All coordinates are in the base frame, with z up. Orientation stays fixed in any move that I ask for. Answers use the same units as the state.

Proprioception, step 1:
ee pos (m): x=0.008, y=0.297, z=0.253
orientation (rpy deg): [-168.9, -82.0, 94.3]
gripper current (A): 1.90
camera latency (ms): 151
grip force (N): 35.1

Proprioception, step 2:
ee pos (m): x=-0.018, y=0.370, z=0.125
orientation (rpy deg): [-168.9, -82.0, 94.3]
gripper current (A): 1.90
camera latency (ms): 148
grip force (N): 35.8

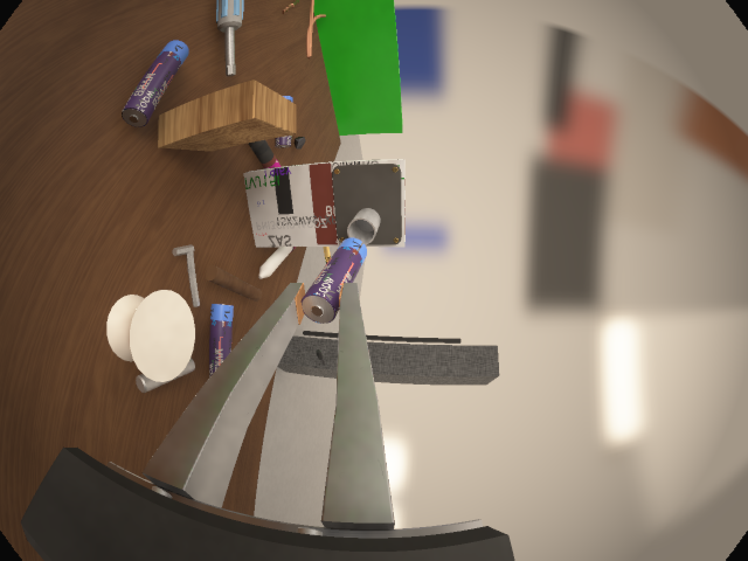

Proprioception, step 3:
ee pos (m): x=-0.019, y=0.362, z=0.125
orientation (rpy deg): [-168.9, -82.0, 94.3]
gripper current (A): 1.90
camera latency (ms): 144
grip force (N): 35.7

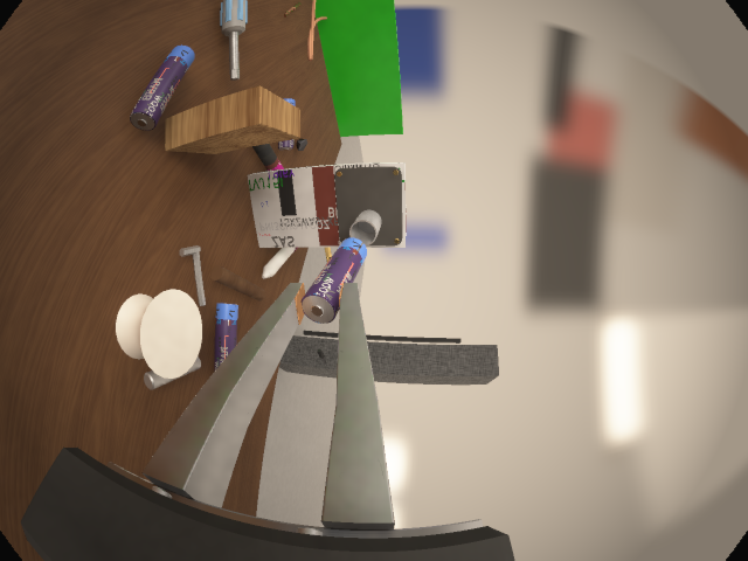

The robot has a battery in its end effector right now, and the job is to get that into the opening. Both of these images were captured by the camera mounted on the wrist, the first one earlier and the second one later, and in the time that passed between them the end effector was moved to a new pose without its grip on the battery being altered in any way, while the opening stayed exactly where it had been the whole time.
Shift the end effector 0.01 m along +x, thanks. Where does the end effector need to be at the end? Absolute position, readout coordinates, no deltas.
x=-0.009, y=0.362, z=0.125
